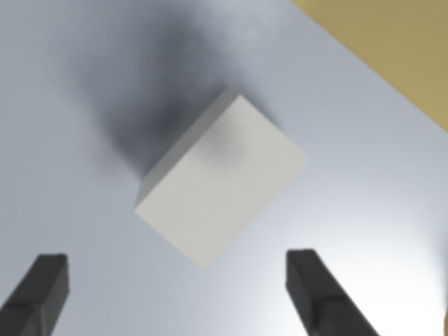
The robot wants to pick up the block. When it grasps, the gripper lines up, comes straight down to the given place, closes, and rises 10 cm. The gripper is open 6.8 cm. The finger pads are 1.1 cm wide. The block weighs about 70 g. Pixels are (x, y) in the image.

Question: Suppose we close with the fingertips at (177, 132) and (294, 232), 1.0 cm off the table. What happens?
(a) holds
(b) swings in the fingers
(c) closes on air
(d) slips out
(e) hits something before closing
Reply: a
